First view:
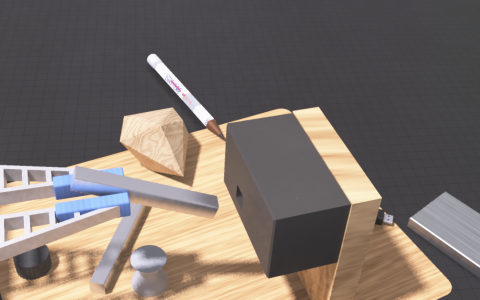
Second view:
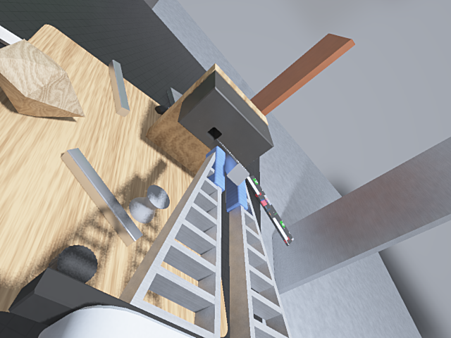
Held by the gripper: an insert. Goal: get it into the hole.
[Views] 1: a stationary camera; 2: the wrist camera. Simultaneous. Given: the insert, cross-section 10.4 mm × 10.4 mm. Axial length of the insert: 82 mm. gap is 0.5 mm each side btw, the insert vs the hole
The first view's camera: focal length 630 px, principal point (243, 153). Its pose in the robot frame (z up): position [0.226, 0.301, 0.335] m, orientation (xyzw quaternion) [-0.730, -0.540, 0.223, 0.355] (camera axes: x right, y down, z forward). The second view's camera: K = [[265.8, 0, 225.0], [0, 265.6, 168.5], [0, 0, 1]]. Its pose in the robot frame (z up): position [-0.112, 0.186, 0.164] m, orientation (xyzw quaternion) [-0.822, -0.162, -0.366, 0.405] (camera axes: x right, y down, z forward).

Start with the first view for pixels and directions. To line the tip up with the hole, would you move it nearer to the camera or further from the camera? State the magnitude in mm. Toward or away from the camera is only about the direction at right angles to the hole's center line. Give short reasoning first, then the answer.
The first view: tip at (214, 207), hole at (239, 197)
The second view: tip at (216, 146), hole at (213, 134)
Let g be the gap along the axis, d the offset away from the first view's camera, and s the offset downward in the first view
s ≈ 2.9 mm
In the first view it looks 15.3 mm out along the axis: 0.97 g + 0.26 d = 15.3
In the second view it looks 2.3 mm across the axis (right is positive): -1.0 d + 0.02 s = 2.3
Solving: g = 16.4 mm, d = -2.2 mm
Answer: Further, 2.2 mm
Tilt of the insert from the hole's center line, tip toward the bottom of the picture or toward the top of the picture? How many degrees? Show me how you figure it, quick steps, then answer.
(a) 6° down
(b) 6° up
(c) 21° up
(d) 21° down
Tip at (214, 207)
50 mm back along its center line: (131, 190)
If it were straight, that would be at (128, 224)
The difference has a component of 32.8 px toward the top of the picture
At about 1.81 px/mm, that's 32.8 / 1.81 = 18.1 mm
Its tail end leans asin(18.1 / 50) = 21° that way, so its tip points toward the bottom of the picture
Answer: d
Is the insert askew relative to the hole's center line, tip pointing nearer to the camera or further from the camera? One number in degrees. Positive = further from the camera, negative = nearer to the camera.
10
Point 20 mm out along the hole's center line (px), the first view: (206, 203)
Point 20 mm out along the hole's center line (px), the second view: (213, 146)
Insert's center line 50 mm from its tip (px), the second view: (227, 161)
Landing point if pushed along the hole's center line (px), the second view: (216, 136)
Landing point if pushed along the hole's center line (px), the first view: (241, 202)
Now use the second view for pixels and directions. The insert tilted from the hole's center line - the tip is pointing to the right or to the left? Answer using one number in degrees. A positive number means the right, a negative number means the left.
-9
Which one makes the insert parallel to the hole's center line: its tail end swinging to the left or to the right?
Left
